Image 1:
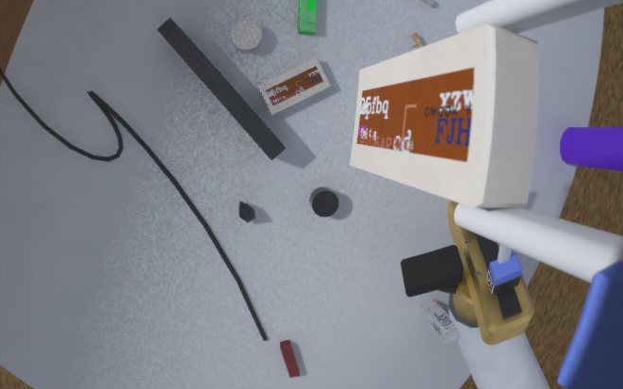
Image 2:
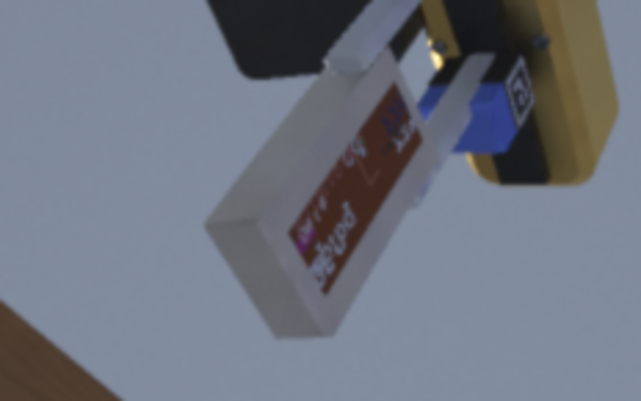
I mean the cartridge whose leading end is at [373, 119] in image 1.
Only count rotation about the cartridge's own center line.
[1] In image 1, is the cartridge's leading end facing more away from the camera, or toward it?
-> away
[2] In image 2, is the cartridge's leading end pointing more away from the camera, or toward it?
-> toward
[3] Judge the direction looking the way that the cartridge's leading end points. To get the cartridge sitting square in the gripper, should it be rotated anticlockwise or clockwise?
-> anticlockwise
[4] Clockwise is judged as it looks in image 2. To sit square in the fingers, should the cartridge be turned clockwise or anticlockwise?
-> clockwise
